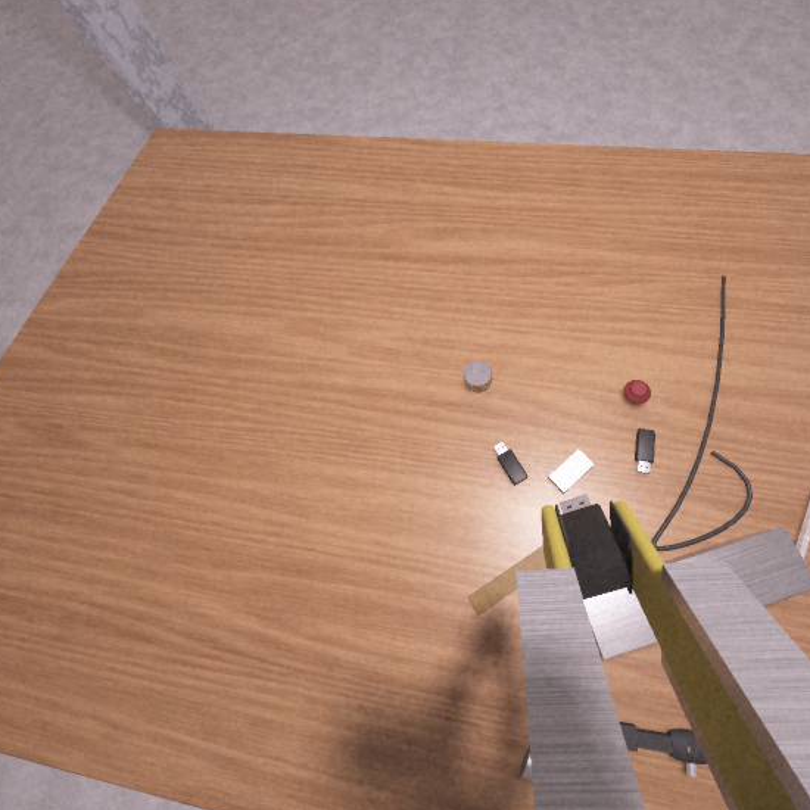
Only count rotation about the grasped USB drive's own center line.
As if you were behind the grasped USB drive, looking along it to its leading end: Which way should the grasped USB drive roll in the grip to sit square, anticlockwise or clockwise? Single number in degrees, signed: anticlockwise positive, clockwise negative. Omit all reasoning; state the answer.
-16
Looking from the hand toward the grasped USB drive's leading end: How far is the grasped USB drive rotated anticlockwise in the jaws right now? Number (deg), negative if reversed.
+16
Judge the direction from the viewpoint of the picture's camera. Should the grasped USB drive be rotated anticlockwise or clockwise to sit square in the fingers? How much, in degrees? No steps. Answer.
clockwise, 16 degrees
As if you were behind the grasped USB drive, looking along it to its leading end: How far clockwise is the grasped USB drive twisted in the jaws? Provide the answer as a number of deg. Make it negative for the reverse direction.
-16
